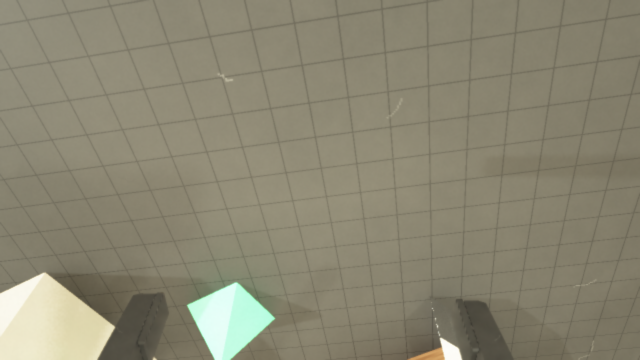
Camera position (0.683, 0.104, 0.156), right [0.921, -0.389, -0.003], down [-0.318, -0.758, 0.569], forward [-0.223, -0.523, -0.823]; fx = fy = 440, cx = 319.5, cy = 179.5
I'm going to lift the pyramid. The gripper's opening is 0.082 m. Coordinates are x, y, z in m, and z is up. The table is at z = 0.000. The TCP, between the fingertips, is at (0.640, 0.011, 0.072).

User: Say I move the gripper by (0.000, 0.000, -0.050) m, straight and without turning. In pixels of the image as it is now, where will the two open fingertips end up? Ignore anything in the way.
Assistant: (205, 197) and (420, 203)

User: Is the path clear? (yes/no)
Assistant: yes

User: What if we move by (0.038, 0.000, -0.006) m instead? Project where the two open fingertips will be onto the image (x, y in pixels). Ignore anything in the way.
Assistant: (289, 249) and (580, 256)

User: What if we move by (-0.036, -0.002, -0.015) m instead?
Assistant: (94, 297) and (338, 302)

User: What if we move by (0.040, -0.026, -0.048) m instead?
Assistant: (327, 218) and (538, 224)
